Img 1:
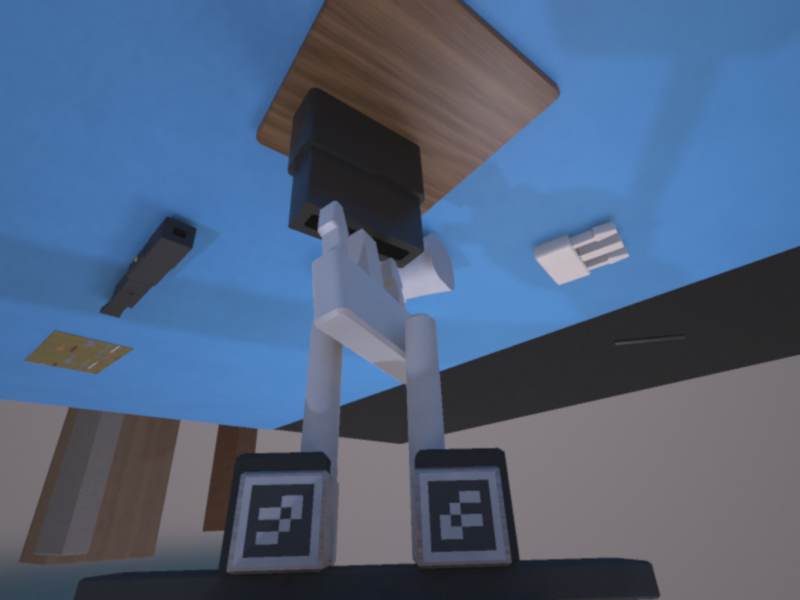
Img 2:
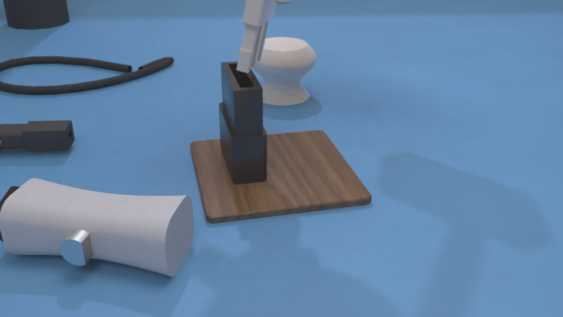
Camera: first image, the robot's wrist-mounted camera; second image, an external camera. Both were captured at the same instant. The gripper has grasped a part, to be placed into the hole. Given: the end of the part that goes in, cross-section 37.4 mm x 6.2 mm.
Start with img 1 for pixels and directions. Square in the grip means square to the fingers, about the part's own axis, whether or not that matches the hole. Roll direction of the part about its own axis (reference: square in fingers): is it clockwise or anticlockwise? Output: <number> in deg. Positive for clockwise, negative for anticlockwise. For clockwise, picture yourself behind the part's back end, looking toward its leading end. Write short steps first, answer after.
Across its leading end, its midline runs from (353, 243) to (368, 234)
Square in the fingers, that would run from (351, 240) to (370, 238)
So it's rolled about 32° anticlockwise
Answer: -32
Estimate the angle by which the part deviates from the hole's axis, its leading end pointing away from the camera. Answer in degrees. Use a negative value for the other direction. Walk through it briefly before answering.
If it were straight, the part would be seen about 53° from end-on
It's seen about 42° from end-on
Its back end leans 53 - 42 = 11° nearer to the camera, so its leading end points further from the camera
Answer: +11
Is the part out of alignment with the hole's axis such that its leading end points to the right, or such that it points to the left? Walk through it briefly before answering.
Leading end at (361, 239)
30 mm back along its center line: (372, 312)
If it were straight, that would be at (361, 324)
The difference has a component of 10.8 px to the right
At about 3.6 px/mm, that's 10.8 / 3.6 = 3.0 mm
Its back end leans asin(3.0 / 30) = 6° that way, so its leading end points to the left
Answer: Left
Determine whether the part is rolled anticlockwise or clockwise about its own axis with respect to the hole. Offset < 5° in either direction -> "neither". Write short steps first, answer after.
Across its leading end, its midline runs from (353, 243) to (368, 234)
Matched to the hole, that would run from (356, 245) to (366, 232)
So it's rolled about 23° clockwise
Answer: Clockwise
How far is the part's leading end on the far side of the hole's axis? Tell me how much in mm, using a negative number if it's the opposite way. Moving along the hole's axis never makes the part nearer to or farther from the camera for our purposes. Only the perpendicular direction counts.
-5.8
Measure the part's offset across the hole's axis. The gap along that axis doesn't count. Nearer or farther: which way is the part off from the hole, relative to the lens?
Nearer
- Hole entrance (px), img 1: (360, 239)
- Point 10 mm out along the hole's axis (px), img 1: (360, 264)
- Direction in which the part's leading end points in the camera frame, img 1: [-0.16, -0.76, 0.63]
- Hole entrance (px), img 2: (240, 74)
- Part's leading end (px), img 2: (249, 64)
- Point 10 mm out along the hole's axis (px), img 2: (240, 55)
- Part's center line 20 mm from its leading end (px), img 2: (257, 26)
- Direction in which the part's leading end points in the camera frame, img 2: [-0.22, 0.90, 0.38]
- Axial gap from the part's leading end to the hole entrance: 4.1 mm
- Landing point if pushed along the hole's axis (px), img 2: (249, 72)
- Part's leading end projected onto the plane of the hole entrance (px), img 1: (360, 228)
